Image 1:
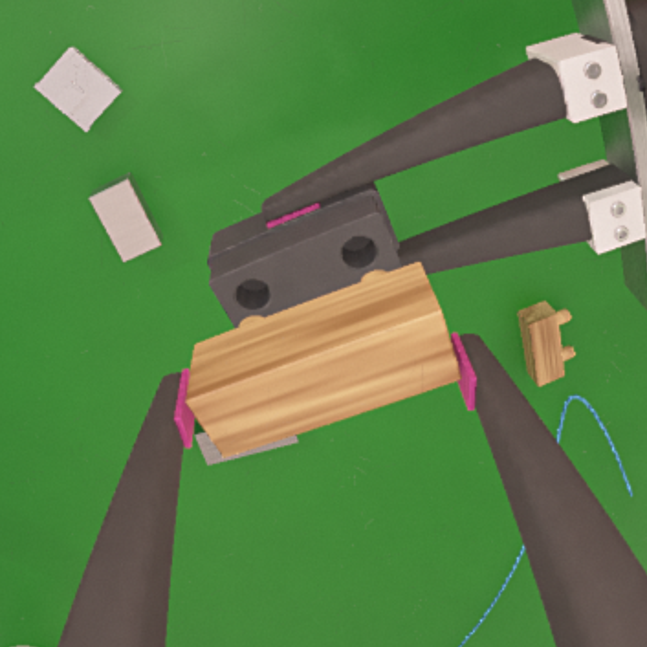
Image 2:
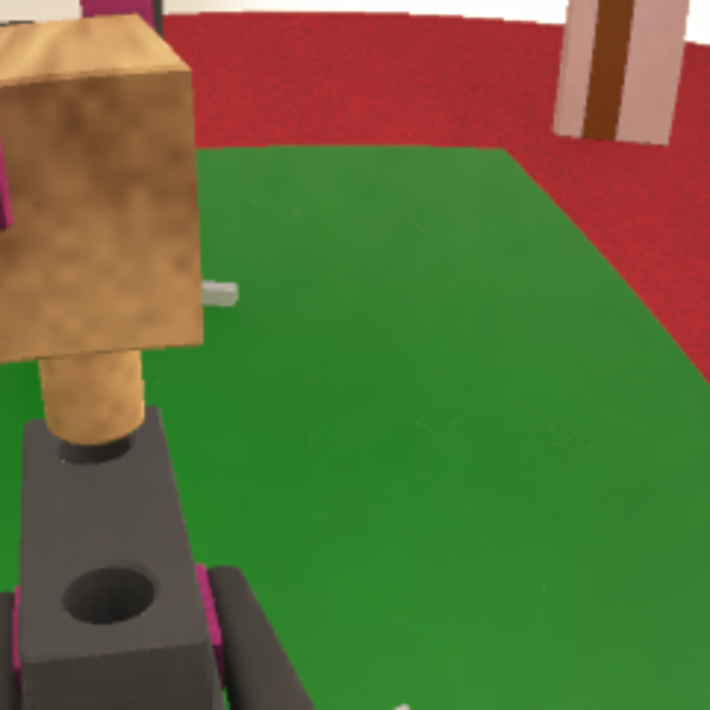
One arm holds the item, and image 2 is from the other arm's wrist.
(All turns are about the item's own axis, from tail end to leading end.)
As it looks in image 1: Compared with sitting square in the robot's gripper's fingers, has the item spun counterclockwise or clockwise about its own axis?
Counterclockwise
